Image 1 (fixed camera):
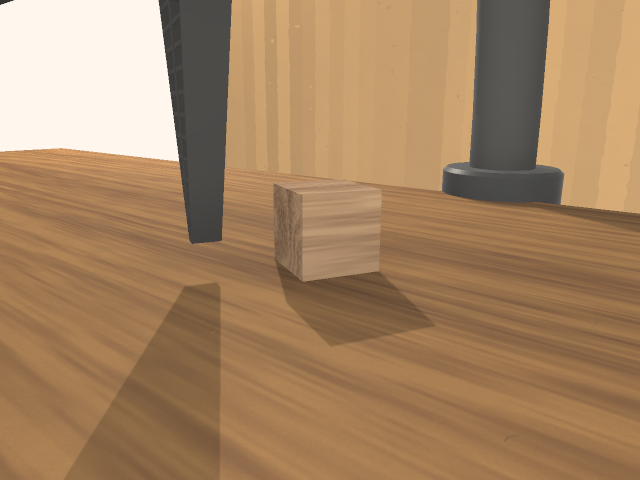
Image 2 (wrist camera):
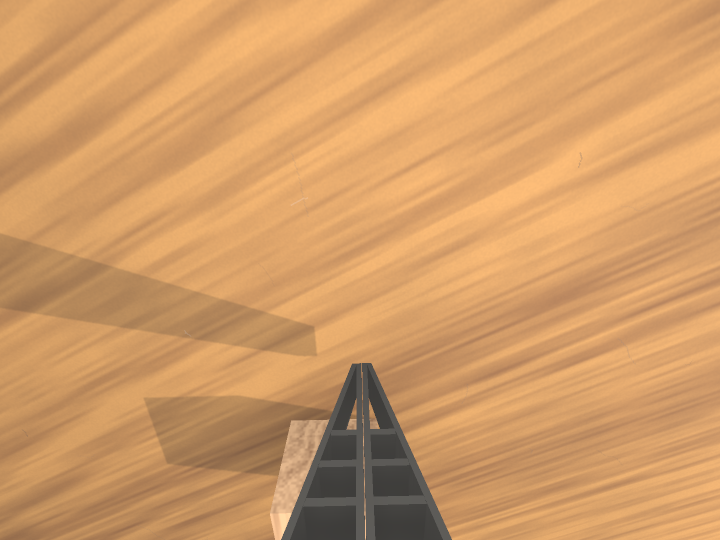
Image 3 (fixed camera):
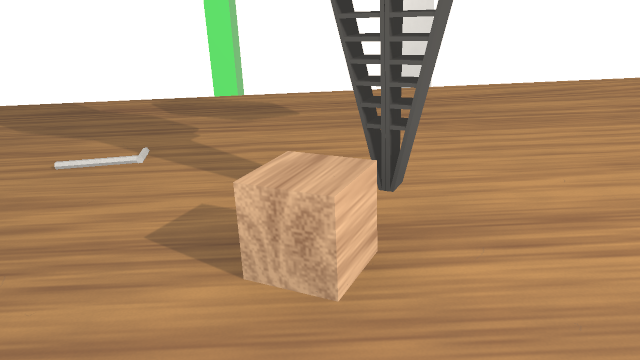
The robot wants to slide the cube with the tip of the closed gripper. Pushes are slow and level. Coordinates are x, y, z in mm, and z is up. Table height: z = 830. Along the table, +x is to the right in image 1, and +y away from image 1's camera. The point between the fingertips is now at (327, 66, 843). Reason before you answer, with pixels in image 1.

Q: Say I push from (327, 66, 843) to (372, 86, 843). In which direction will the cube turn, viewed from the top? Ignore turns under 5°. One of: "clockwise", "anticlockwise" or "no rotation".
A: Center of mass: (325, 226)
Path: (205, 240) to (319, 229)
Looking along the push, its line passes 11 mm left of the center of mass.
Pushing on the left turns it clockwise.
Answer: clockwise
